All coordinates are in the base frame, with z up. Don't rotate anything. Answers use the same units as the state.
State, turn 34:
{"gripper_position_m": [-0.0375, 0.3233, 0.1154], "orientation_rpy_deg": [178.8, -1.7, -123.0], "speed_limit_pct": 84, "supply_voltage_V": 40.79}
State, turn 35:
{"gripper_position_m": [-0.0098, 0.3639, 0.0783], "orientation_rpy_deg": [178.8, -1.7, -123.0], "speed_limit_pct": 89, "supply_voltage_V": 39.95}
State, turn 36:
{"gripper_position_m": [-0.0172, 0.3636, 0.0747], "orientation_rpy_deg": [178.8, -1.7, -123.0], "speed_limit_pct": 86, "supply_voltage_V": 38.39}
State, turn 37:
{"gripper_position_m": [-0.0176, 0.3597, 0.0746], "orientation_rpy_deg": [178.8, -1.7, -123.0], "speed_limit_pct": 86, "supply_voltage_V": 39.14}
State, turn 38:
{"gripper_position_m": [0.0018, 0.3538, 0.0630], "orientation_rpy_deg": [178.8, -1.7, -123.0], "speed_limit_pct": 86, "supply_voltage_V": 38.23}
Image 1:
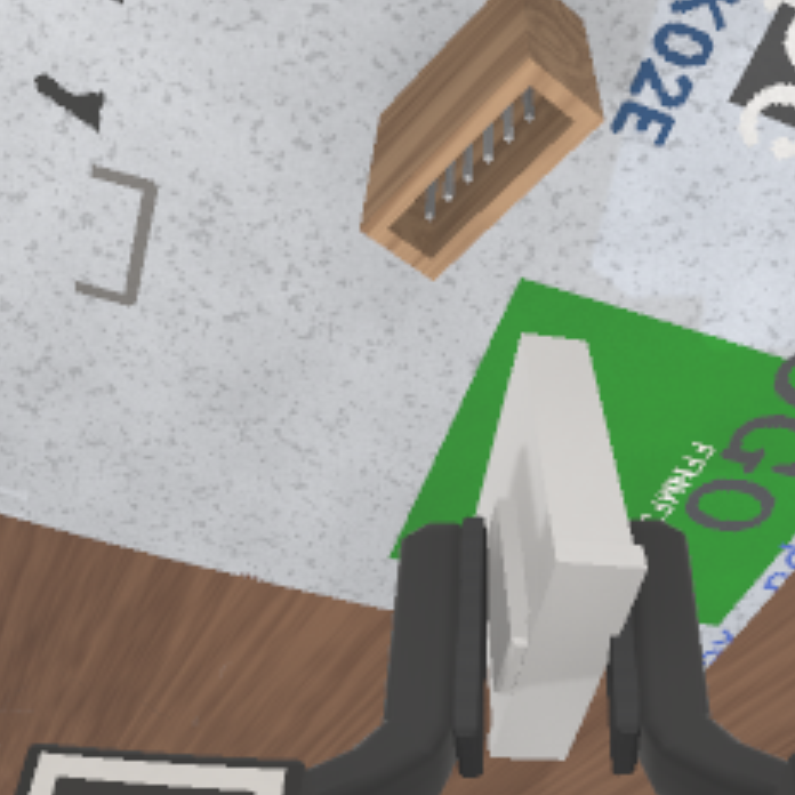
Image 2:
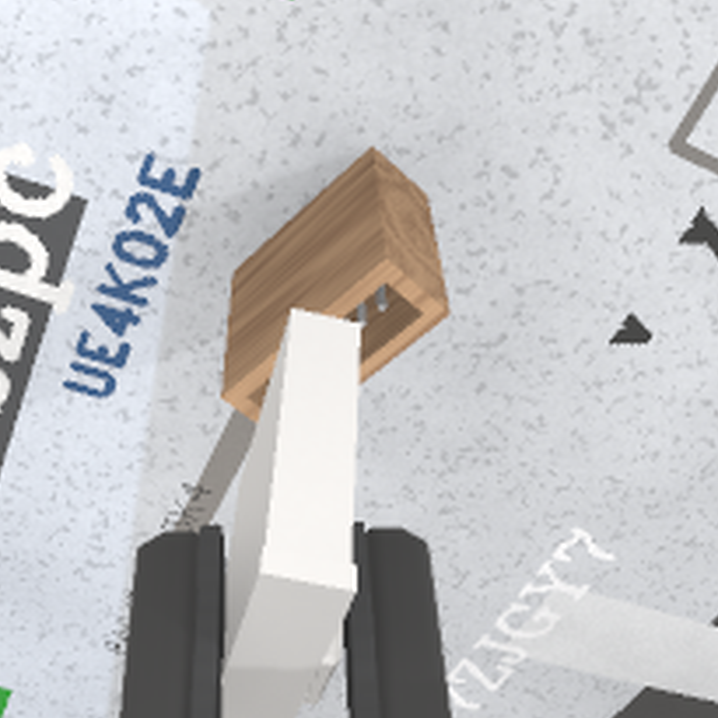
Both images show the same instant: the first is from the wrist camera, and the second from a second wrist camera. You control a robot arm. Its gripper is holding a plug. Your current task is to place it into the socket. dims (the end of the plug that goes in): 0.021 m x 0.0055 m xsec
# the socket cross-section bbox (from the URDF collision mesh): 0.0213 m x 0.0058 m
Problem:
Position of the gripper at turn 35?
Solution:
[-0.0098, 0.3639, 0.0783]
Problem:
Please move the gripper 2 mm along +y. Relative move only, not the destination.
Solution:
[0.0000, 0.0020, 0.0000]
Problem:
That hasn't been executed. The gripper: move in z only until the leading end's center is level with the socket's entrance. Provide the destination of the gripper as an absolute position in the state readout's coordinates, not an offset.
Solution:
[0.0018, 0.3538, 0.0399]
